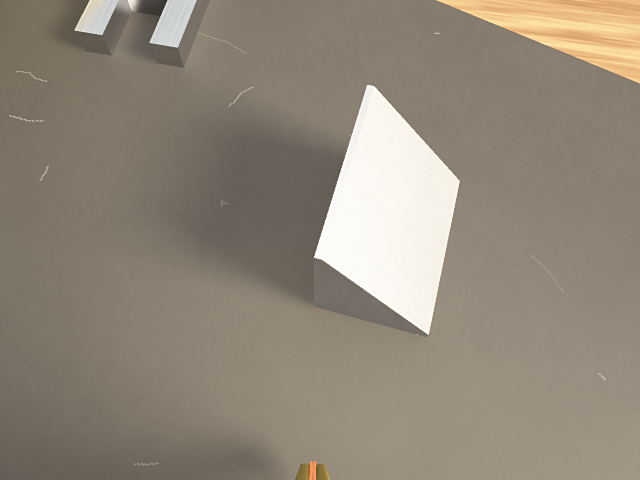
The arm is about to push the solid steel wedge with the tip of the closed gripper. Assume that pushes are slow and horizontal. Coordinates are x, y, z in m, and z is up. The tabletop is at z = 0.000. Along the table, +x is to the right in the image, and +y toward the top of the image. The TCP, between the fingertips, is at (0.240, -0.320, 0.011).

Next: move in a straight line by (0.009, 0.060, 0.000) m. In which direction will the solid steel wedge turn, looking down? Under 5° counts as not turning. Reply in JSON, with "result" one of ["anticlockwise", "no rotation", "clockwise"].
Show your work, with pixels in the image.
The push goes from (312, 477) to (342, 262).
In the image, it goes mostly up.
The center of mass is at (378, 219). Projected to the push's height, it's at (377, 225).
The push's line passes left of the center of mass.
Pushing up, left of the center of mass, turns it clockwise.
Answer: {"result": "clockwise"}

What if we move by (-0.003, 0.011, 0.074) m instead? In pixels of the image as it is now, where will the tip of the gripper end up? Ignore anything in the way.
(293, 383)
